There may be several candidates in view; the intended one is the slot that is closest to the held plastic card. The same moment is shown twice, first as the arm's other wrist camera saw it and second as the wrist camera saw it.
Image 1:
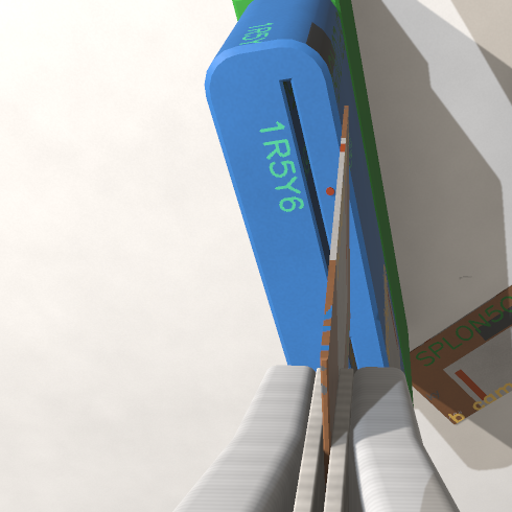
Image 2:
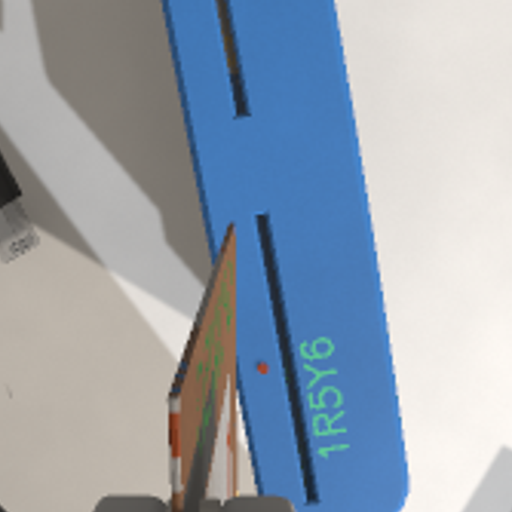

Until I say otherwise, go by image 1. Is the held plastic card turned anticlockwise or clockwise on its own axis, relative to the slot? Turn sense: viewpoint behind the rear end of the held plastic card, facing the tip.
clockwise
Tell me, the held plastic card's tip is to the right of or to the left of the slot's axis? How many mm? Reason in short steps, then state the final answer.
Tip at (347,221), slot at (312,193)
Gap along the axis ≈ 12.6 mm
Pushed straight in, it lands at (348,197)
Its miss has a component of 36.4 px to the right
Scale that way ≈ 4.1 px/mm
Offset = 36.4 / 4.1 = 8.9 mm
Answer: 8.9 mm right
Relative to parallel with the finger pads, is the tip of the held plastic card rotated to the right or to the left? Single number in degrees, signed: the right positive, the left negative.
-1
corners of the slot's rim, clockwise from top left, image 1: (283,85), (290,83), (337,284), (330,285)
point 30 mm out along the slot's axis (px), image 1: (303,255)
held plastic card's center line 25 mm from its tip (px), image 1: (344,277)
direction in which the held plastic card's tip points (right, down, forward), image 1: [-0.02, -0.57, 0.82]
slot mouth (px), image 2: (286,364)
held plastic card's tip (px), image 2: (233,380)
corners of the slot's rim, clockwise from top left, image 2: (255,219), (265,217), (315,498), (306,499)
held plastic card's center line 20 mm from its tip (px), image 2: (226,422)
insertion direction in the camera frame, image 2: [0.02, -0.34, 0.94]
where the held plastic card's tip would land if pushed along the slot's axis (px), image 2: (237,359)
